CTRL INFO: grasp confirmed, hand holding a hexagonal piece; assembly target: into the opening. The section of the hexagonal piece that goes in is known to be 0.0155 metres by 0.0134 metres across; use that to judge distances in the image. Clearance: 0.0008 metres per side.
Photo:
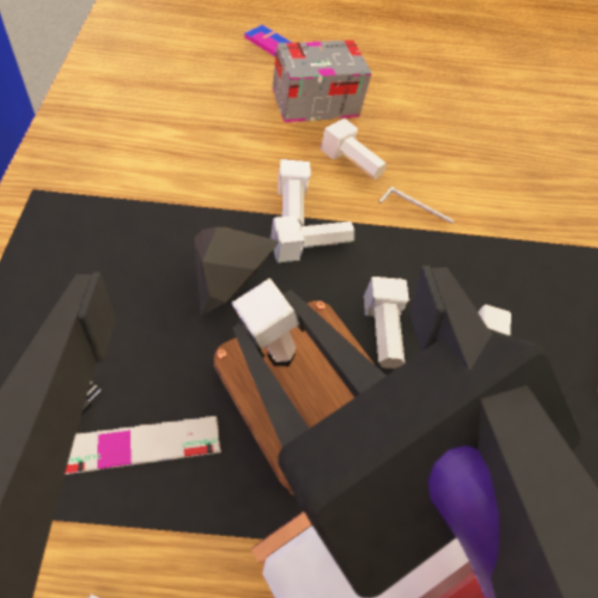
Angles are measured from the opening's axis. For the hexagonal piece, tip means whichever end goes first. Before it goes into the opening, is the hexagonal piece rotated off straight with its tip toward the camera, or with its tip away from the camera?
It's rotated with its tip away from the camera.
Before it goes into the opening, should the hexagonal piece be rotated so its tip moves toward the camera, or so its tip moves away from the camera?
It should be rotated so its tip moves toward the camera.
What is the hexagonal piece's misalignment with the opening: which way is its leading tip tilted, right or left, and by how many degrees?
Right, 15 degrees
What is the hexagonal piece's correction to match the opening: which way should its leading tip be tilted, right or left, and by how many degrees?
Left, 15 degrees
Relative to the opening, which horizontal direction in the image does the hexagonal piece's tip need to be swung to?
Left
